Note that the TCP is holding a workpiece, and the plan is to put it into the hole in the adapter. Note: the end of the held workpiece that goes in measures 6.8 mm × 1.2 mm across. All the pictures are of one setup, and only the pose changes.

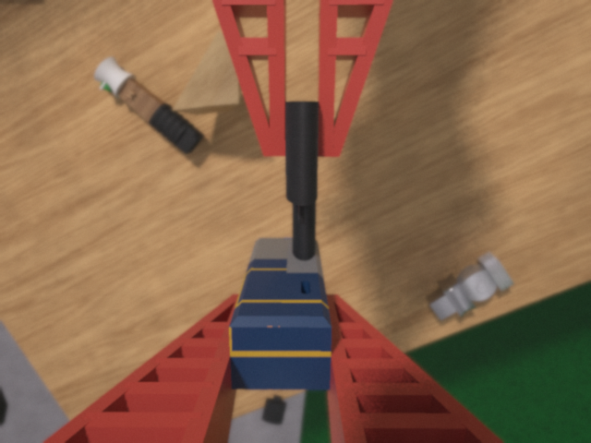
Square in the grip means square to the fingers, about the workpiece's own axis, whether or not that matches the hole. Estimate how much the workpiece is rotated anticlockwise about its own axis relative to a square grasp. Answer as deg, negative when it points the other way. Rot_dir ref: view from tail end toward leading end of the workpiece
3

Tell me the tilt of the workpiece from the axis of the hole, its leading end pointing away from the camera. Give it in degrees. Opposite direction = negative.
0

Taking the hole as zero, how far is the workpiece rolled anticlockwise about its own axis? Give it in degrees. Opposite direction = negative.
2
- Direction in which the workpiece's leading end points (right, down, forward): [0.00, 0.97, 0.26]
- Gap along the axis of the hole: 16 mm

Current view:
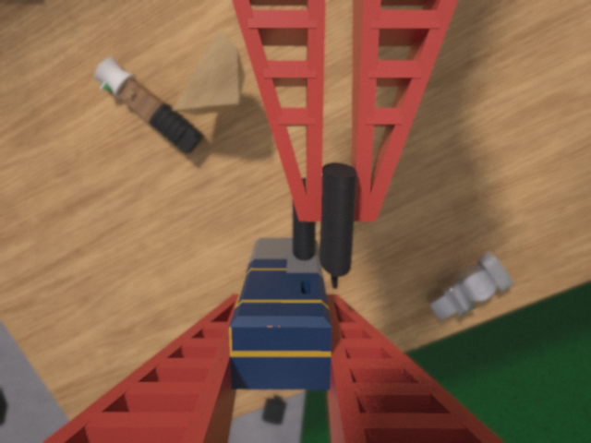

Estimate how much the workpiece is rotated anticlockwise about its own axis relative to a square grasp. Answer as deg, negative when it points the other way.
0

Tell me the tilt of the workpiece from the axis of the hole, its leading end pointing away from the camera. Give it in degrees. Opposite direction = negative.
2

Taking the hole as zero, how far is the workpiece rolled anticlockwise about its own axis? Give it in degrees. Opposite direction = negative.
0
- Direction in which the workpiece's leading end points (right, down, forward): [-0.02, 0.96, 0.29]
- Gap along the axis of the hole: 3 mm

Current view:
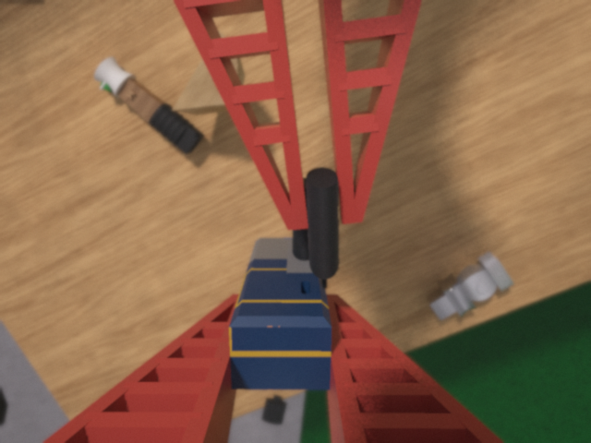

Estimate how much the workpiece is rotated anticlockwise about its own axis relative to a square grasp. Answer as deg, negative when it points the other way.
-2

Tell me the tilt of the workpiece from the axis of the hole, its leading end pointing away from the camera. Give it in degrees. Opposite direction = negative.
5

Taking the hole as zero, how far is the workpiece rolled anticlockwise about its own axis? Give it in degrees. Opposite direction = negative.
-2
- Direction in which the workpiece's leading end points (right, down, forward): [0.05, 0.94, 0.34]
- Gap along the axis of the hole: 1 mm
